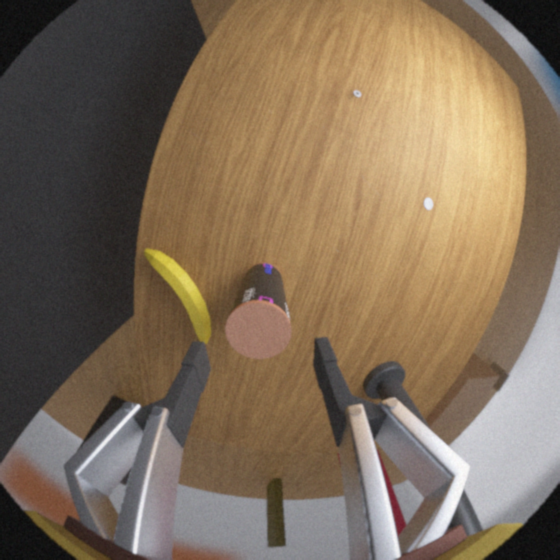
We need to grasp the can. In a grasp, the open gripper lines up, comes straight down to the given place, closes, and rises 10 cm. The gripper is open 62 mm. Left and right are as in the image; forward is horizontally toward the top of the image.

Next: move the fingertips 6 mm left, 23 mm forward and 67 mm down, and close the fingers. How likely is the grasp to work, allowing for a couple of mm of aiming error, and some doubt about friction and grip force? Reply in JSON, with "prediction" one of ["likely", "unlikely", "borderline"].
{"prediction": "unlikely"}

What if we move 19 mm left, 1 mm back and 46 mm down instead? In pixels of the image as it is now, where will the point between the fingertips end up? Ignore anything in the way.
[237, 319]

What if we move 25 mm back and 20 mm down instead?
[262, 366]

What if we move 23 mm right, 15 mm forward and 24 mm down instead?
[296, 313]

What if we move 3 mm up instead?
[259, 358]
